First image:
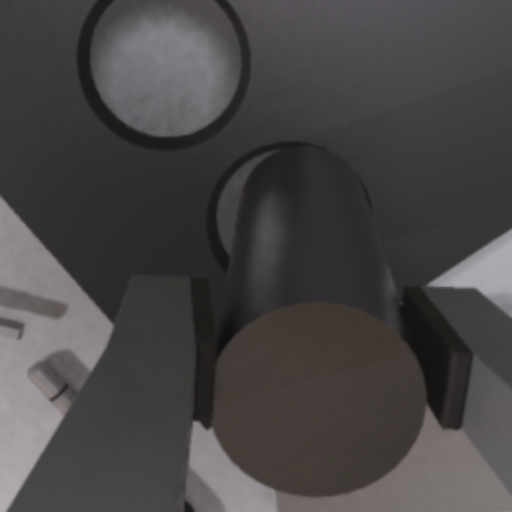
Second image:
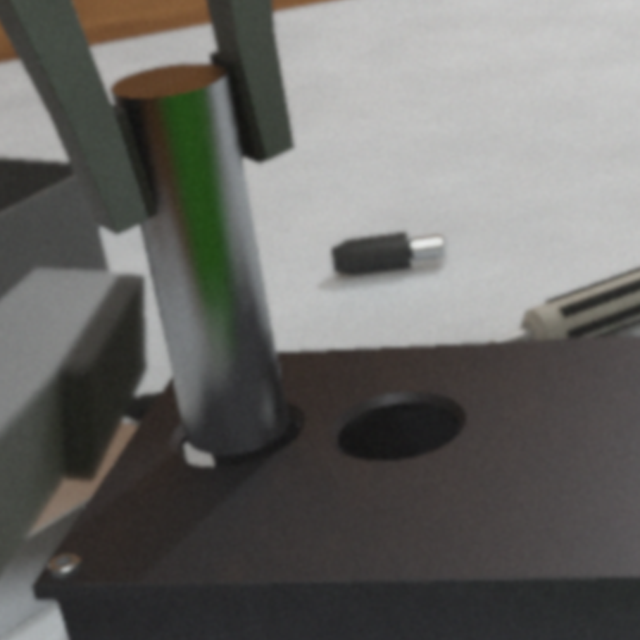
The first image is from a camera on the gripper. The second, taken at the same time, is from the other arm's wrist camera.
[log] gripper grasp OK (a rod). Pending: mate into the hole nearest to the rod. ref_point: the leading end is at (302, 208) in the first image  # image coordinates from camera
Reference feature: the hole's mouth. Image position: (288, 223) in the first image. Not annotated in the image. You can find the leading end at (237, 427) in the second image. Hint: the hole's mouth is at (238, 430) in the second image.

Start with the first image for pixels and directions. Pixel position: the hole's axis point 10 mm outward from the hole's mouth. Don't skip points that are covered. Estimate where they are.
(289, 239)
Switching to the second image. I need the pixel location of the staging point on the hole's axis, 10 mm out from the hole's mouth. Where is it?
(230, 394)
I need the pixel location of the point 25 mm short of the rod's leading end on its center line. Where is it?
(219, 334)
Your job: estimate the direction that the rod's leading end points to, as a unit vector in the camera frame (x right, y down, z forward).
[0.10, 0.88, 0.46]
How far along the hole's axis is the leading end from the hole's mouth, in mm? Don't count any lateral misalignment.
3 mm
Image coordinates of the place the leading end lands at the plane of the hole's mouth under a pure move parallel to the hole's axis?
(240, 439)
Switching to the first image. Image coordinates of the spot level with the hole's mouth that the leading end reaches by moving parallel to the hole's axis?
(301, 204)
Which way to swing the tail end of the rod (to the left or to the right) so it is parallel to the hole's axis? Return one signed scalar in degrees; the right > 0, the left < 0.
0
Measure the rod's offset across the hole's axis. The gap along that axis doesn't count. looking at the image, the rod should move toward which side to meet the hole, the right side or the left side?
the left side
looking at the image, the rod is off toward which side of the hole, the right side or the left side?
the right side
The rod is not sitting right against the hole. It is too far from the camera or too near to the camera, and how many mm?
Too near to the camera, by 4 mm.
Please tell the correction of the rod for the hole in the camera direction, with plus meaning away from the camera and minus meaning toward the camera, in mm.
+4 mm
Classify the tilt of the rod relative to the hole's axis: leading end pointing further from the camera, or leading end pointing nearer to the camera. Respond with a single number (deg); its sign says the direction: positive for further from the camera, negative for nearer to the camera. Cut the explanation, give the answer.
+1
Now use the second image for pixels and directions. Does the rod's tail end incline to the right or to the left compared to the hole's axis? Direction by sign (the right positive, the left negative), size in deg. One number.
+1
